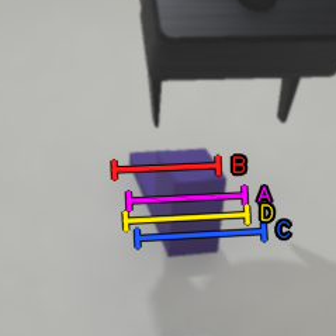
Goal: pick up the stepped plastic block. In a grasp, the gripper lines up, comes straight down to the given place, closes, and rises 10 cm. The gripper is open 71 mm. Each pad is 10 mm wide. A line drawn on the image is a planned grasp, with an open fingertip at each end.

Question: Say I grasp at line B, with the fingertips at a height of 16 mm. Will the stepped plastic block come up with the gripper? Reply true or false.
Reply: false
